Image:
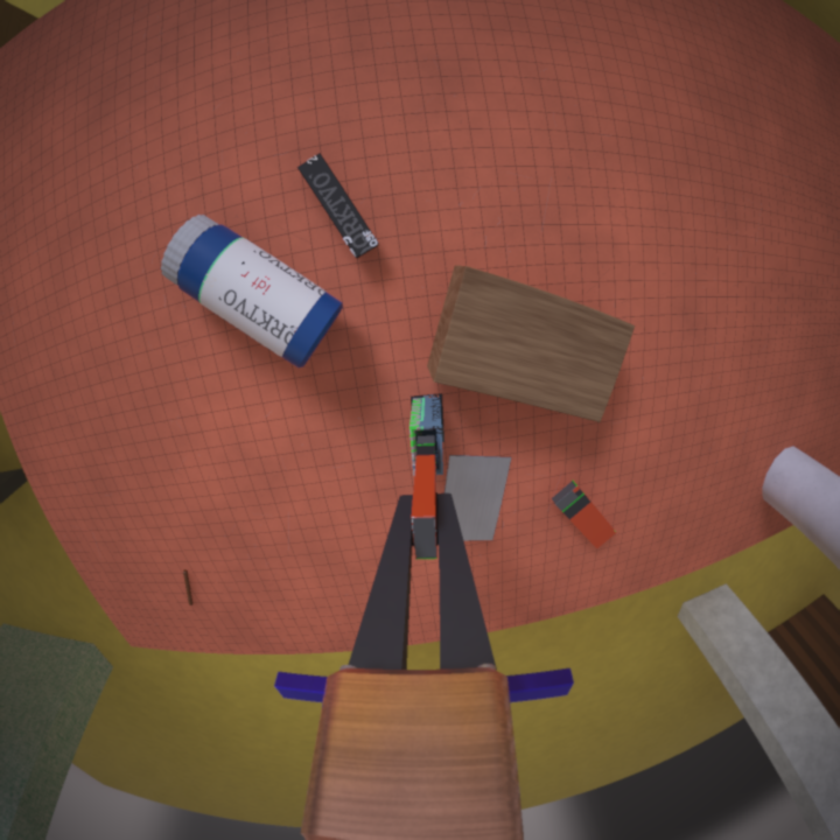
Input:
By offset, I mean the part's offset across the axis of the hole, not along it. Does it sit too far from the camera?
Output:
Yes.
